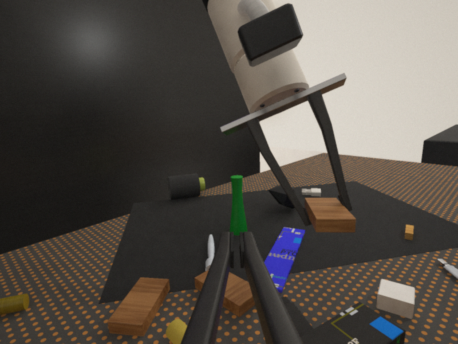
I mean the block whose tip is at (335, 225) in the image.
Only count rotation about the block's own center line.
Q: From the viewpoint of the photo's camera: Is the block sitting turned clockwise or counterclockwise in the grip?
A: clockwise
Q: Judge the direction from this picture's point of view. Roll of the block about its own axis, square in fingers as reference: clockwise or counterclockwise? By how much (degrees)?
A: 21 degrees clockwise
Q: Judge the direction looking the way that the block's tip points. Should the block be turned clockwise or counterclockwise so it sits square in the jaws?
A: clockwise
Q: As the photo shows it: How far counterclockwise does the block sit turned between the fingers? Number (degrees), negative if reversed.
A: -21
